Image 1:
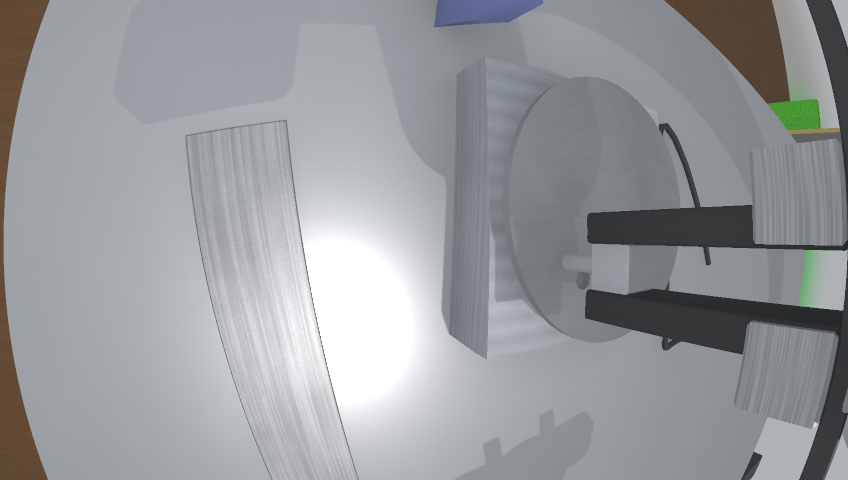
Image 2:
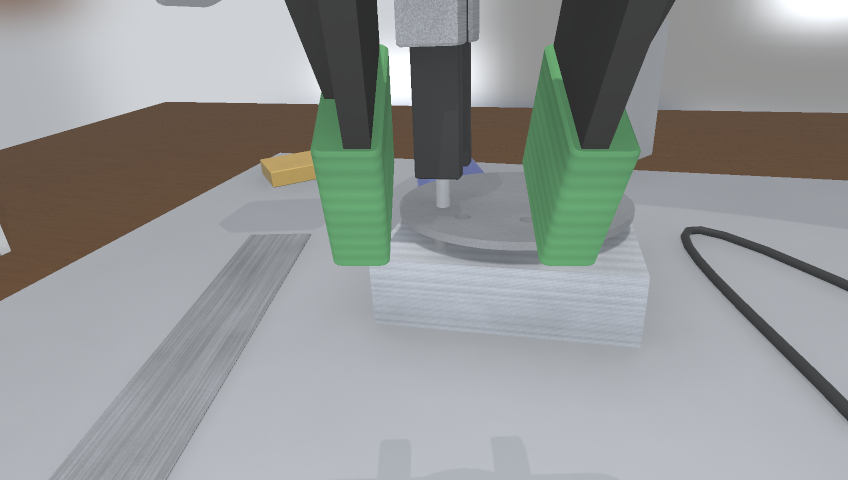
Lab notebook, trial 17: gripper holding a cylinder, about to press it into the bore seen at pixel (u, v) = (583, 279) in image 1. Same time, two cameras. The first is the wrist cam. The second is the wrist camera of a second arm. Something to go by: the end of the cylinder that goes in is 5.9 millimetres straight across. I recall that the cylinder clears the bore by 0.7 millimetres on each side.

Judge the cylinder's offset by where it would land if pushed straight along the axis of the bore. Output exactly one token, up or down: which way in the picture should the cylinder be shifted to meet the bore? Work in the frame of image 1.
down
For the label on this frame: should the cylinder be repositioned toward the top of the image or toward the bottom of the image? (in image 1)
Bottom
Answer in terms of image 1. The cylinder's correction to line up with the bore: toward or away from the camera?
Away
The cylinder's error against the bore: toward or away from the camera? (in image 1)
Toward
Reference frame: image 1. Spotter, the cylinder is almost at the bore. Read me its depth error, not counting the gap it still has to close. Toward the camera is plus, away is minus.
+11 mm
